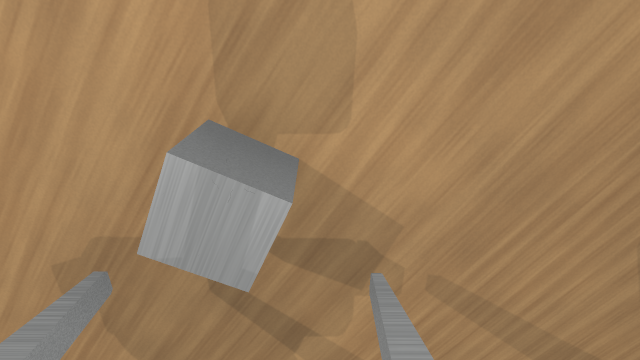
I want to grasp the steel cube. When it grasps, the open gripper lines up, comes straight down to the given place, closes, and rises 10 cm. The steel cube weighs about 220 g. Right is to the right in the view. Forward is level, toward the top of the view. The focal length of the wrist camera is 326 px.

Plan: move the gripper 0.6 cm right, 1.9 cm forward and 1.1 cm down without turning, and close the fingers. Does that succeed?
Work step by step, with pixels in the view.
Open fingertips: (131, 207) and (387, 209)
Their height above the table: 1.1 cm
Way in: clear.
The fingers overlap it by 2.0 cm from their tips.
Width at the pads: 3.3 cm
Once gripped, the pads press on it about 10° from head-on.
Weight: about 220 g
Center of mass: (227, 200), 0.6 cm horizontally from the middle of where it's gripped
The pads can hold that.
Answer: Yes.

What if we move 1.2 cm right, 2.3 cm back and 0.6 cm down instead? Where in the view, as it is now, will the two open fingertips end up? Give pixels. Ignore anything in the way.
(170, 320) and (396, 321)

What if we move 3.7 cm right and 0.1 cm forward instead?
(231, 276) and (491, 278)
